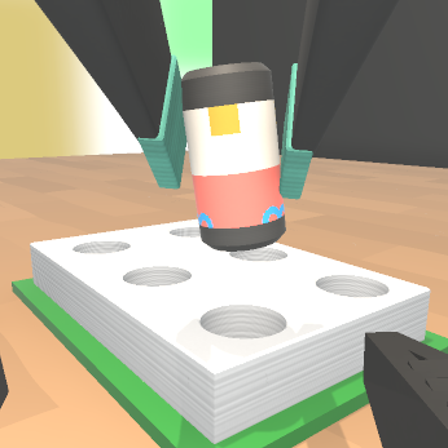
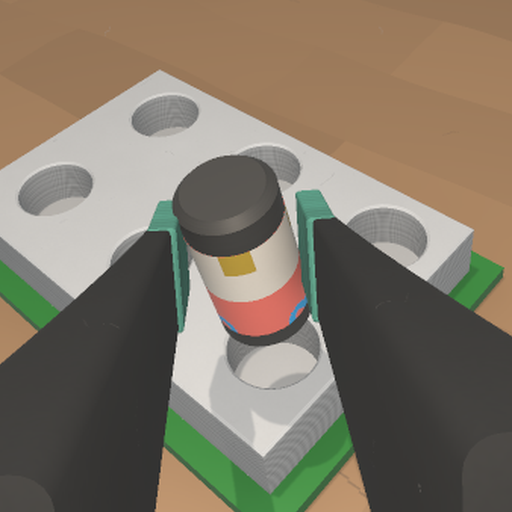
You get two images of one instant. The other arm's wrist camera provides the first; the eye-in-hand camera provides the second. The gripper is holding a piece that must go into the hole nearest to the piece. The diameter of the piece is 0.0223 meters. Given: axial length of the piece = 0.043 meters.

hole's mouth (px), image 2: x=272, y=344

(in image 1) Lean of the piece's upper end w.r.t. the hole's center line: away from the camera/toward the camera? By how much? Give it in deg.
1 degree toward

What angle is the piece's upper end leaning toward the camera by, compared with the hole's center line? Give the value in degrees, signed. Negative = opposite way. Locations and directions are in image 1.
1
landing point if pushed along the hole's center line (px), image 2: x=276, y=371
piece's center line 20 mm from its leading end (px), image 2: x=248, y=258
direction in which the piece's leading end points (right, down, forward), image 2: [0.22, 0.72, 0.66]
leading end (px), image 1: x=244, y=240
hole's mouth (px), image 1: x=243, y=318

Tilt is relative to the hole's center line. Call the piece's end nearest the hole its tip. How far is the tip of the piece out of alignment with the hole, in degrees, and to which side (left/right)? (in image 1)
8 degrees, right

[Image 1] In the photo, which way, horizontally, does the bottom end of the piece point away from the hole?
Right
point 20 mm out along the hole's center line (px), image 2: x=266, y=297
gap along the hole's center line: 26 mm
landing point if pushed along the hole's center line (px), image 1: x=242, y=330

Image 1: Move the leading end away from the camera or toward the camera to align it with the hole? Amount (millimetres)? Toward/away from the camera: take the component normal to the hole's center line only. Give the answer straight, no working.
8 mm away
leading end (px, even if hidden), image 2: x=267, y=310
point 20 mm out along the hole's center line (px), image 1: x=244, y=252
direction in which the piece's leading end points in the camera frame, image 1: [0.12, 0.96, 0.26]
